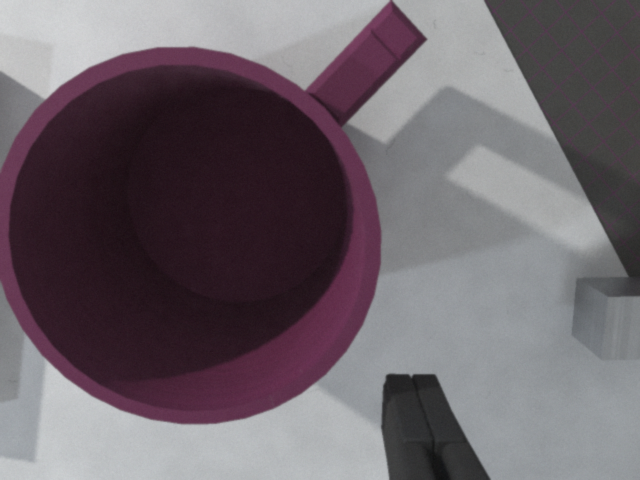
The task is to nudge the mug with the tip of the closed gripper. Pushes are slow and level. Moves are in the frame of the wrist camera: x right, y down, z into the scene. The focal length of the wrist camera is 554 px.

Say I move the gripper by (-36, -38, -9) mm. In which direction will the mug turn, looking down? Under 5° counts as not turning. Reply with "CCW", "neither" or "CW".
neither

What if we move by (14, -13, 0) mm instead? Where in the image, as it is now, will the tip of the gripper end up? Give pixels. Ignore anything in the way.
(458, 357)

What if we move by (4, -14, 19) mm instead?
(412, 340)
